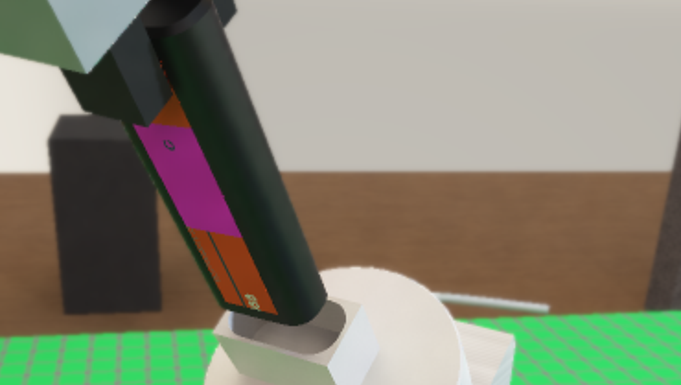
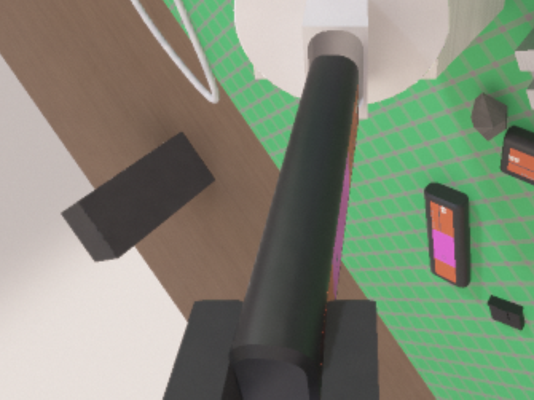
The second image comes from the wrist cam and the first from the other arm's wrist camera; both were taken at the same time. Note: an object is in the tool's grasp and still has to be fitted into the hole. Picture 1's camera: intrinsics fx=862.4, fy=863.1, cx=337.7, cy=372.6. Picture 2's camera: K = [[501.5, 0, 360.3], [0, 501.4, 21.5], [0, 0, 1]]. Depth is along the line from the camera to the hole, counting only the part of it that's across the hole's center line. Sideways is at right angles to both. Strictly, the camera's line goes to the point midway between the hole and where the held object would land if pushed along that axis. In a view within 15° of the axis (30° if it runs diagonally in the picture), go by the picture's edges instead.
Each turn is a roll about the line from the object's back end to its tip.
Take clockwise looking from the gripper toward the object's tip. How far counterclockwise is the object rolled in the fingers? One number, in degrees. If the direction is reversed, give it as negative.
0
